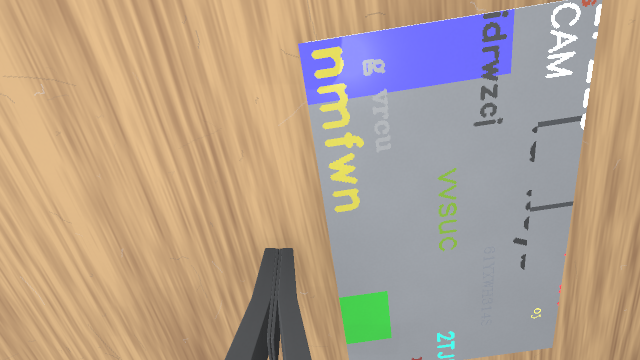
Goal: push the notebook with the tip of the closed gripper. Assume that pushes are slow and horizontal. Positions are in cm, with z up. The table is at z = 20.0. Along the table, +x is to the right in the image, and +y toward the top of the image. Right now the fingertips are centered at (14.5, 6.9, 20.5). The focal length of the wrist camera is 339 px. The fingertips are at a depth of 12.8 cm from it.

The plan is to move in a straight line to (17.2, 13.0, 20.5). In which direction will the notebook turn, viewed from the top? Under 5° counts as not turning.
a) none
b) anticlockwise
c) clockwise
c

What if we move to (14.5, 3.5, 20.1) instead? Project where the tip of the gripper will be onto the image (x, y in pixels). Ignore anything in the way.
(284, 329)
